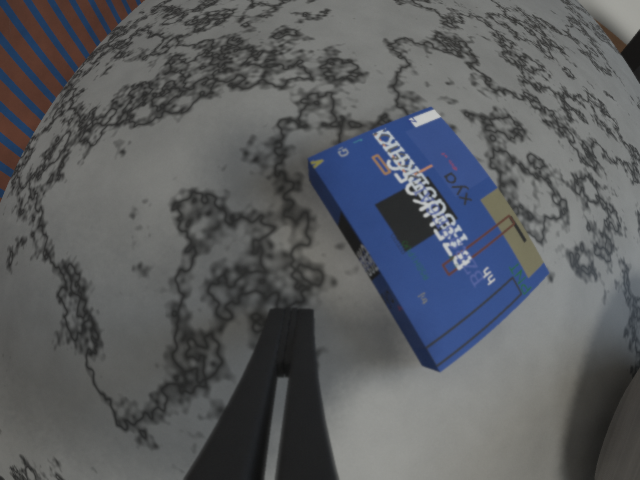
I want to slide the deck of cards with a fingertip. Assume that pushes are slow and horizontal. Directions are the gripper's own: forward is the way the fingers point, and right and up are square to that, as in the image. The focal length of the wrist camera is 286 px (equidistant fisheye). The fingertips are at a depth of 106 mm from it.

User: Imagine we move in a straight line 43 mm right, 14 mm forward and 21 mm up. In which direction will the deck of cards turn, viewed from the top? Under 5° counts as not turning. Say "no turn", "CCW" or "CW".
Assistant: no turn

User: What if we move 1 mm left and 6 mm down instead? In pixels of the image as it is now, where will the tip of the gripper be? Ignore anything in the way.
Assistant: (290, 326)

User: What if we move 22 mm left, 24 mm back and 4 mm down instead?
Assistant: (220, 360)

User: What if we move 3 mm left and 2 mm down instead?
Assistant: (284, 318)
